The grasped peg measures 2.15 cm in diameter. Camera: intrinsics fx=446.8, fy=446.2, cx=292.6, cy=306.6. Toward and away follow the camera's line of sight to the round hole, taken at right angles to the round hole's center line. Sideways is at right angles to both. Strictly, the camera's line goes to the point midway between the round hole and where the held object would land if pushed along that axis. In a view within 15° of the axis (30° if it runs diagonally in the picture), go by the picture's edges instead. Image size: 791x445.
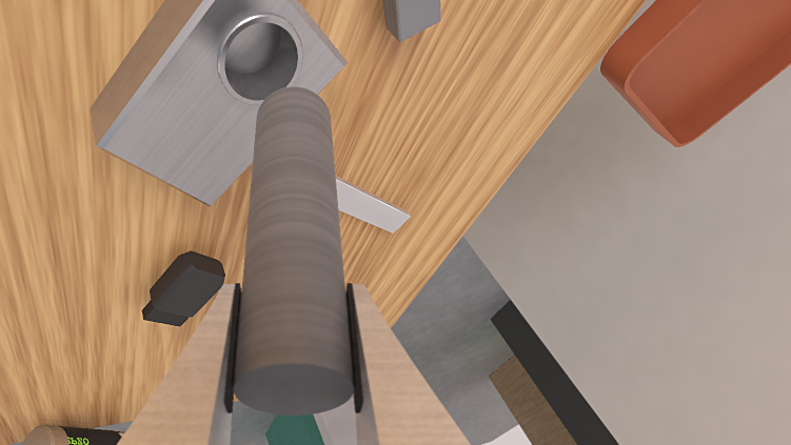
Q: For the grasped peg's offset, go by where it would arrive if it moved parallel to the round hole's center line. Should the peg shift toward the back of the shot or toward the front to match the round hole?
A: Toward the front

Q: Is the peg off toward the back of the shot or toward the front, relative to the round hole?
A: Toward the back

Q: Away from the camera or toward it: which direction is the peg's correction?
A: Toward the camera.

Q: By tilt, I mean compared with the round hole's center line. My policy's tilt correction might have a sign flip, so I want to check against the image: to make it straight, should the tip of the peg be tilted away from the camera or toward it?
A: The tip should be tilted toward the camera.

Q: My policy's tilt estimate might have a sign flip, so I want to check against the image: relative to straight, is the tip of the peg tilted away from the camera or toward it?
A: The tip is tilted away from the camera.

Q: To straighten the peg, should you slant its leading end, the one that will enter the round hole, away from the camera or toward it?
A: toward

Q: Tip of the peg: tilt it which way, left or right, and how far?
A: 16° to the left

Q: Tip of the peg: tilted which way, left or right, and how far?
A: 16° to the right
